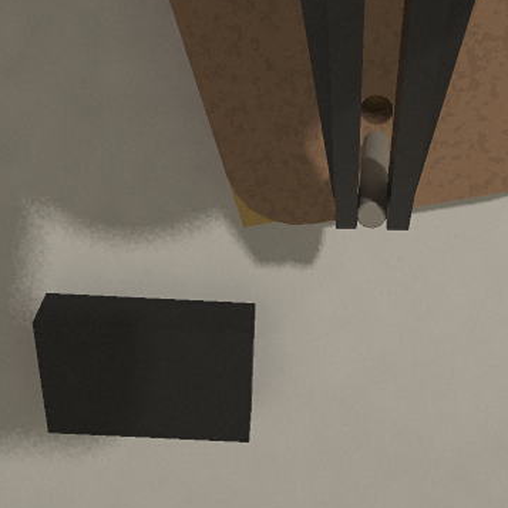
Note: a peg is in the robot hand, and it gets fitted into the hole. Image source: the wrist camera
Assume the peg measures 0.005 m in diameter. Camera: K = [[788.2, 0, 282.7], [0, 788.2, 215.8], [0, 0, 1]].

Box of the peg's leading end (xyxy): [363, 129, 389, 153]
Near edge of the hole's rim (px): [375, 95]
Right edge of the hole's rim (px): [392, 109]
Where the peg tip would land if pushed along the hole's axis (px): [375, 125]

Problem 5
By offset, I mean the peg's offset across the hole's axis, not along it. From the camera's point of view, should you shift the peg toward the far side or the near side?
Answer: The near side

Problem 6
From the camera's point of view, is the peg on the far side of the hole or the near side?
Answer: The far side
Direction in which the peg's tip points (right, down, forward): [0.13, -0.52, 0.85]
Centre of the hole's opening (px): [376, 110]

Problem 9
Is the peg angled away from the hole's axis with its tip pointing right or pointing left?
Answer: Right
